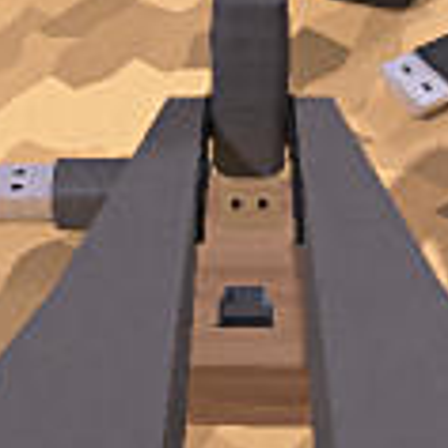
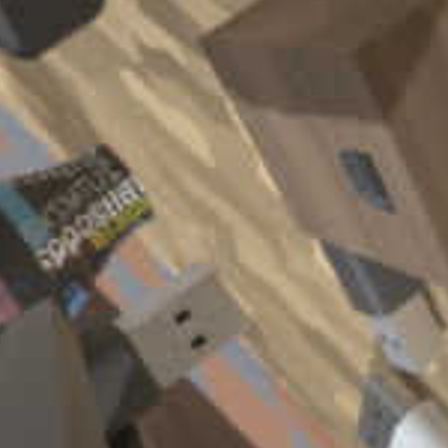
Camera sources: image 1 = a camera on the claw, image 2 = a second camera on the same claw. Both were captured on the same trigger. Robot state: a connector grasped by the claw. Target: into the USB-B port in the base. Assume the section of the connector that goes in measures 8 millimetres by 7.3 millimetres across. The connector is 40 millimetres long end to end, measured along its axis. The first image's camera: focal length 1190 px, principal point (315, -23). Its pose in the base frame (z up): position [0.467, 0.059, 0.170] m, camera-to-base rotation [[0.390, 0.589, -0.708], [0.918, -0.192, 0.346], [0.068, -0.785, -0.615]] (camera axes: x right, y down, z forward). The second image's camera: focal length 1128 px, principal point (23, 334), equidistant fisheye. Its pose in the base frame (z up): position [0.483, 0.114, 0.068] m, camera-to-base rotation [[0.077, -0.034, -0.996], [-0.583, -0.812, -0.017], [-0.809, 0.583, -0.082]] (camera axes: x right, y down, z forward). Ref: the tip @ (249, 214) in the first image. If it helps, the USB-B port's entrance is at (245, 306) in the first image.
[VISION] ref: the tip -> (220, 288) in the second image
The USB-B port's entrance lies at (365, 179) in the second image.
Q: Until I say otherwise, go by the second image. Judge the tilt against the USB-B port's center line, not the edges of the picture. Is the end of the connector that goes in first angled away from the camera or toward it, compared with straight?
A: toward
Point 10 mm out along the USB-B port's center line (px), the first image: (247, 265)
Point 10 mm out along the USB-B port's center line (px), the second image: (300, 228)
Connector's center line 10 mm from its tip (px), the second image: (147, 342)
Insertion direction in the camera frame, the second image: [0.81, -0.58, 0.08]
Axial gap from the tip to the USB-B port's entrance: 21.6 mm
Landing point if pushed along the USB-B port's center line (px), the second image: (365, 180)
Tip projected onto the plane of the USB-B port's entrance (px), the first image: (244, 306)
